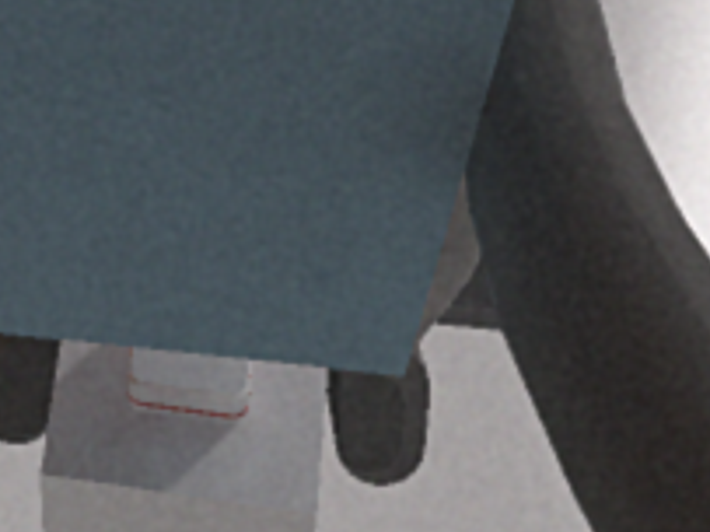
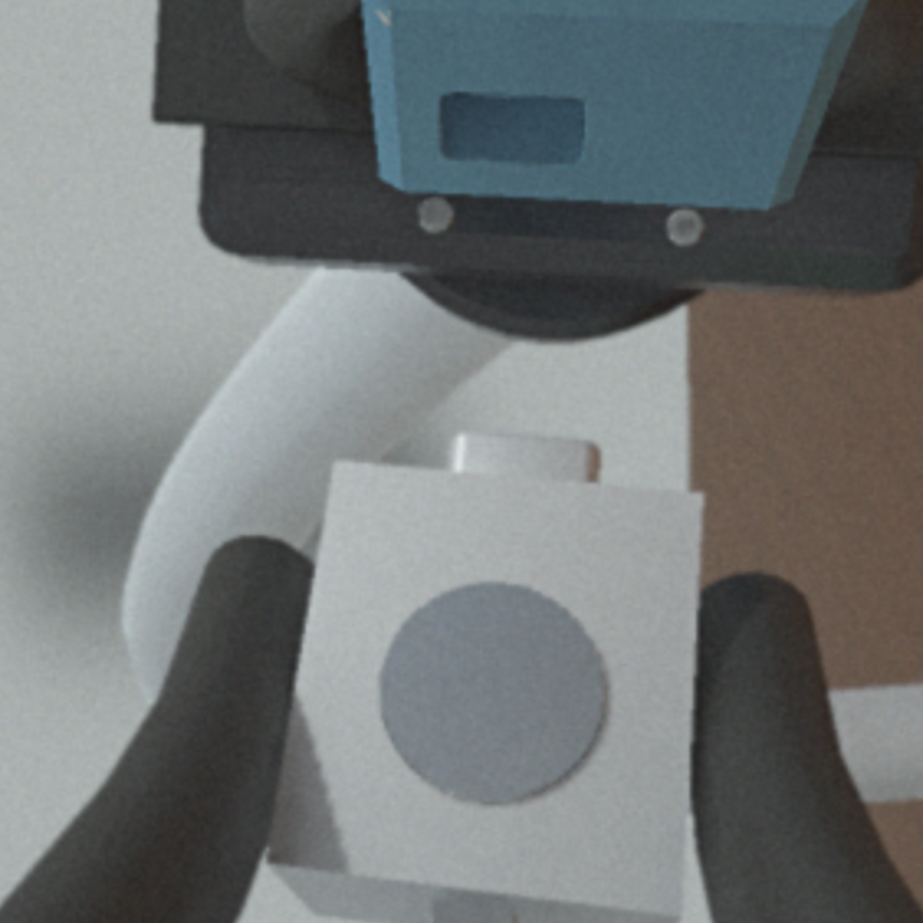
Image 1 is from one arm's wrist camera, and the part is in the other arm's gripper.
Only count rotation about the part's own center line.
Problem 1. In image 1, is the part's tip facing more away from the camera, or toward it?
Toward

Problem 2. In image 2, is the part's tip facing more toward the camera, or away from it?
Away

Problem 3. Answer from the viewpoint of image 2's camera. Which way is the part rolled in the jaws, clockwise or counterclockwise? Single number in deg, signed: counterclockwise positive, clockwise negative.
3

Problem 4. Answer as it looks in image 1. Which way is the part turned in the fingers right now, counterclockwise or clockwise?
Clockwise
